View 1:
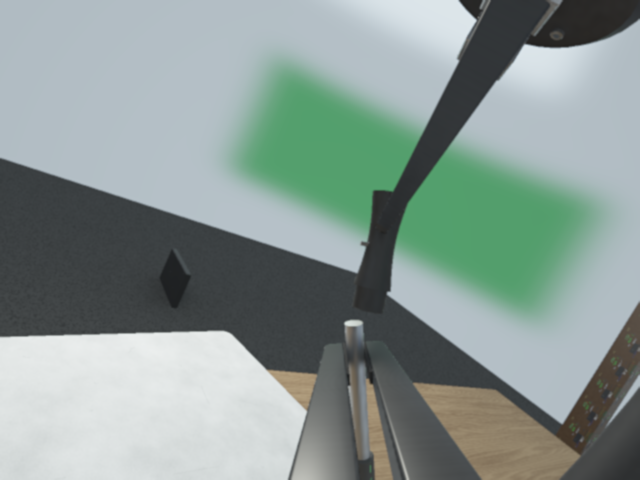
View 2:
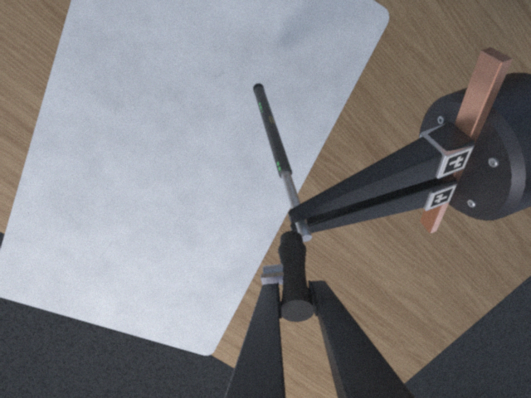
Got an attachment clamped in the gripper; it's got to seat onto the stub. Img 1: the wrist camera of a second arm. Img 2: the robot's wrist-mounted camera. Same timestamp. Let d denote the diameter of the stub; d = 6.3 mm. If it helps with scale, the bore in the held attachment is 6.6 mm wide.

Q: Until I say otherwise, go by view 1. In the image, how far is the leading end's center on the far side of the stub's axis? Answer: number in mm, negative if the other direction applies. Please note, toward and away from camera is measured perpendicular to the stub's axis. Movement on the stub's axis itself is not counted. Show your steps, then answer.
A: View 1: leading end at (367, 310), stub at (353, 323)
View 2: leading end at (291, 239), stub at (306, 238)
Let g be the gap along the axis, d the offset away from view 1's camera, and s the offset to the right in view 1
s ≈ 5.2 mm
In view 1 it looks 4.5 mm out along the axis: 0.95 g + 0.32 d - 0.01 s = 4.5
In view 2 it looks -7.5 mm across the axis (right is positive): -0.98 d + 0.19 s = -7.5
Solving: g = 1.9 mm, d = 8.7 mm
Answer: 8.7

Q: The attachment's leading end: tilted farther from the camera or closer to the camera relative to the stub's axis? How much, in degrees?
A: Closer, 10°

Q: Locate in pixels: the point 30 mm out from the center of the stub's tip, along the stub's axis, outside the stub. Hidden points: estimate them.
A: (348, 238)

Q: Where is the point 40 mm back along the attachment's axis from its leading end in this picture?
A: (388, 205)

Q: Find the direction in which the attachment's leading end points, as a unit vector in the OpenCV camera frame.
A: [-0.21, 0.98, -0.04]

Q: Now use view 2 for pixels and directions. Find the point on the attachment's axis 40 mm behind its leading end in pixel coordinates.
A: (296, 302)

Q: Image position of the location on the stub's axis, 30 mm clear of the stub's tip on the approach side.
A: (322, 289)

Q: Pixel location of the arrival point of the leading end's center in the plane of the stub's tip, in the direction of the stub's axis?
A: (290, 236)

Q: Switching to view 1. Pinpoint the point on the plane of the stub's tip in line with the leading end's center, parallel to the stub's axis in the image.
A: (367, 315)

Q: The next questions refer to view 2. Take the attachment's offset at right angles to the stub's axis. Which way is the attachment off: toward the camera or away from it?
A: Toward the camera, 6.5 mm.
